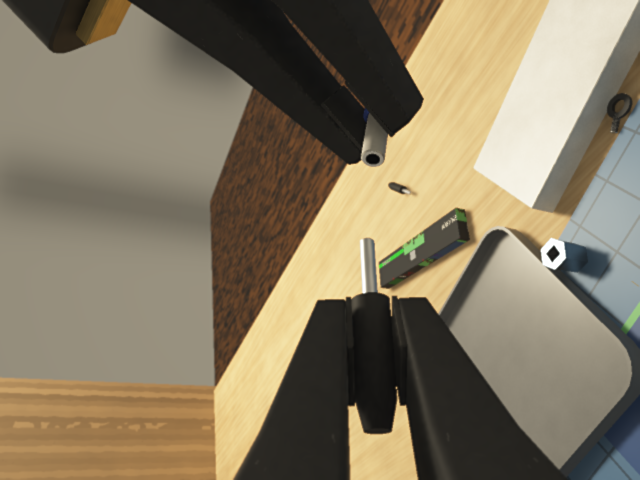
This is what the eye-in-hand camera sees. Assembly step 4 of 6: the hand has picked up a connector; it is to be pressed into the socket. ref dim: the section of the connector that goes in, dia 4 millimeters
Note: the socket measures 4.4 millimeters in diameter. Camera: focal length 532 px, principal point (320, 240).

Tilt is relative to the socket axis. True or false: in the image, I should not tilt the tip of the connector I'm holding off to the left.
True

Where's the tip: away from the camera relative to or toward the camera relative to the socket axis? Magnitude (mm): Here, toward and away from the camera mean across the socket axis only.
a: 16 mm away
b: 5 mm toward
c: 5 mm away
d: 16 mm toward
c

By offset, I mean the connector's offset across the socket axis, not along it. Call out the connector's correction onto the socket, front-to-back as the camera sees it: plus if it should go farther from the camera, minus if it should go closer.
-5 mm

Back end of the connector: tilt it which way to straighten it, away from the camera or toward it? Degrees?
Toward the camera, 7°

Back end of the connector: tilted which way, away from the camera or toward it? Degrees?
Away from the camera, 7°

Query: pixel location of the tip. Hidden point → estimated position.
(367, 240)

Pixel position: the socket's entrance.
(372, 159)

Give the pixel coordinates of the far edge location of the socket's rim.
(372, 164)

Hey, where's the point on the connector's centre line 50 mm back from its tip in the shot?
(377, 430)

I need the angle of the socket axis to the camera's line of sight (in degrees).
43 deg

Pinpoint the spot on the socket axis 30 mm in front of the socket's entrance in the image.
(361, 237)

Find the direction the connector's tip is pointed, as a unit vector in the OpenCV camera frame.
[0.00, -0.86, 0.52]

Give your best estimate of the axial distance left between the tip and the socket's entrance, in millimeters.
26 mm

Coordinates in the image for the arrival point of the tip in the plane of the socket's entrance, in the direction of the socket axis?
(376, 173)
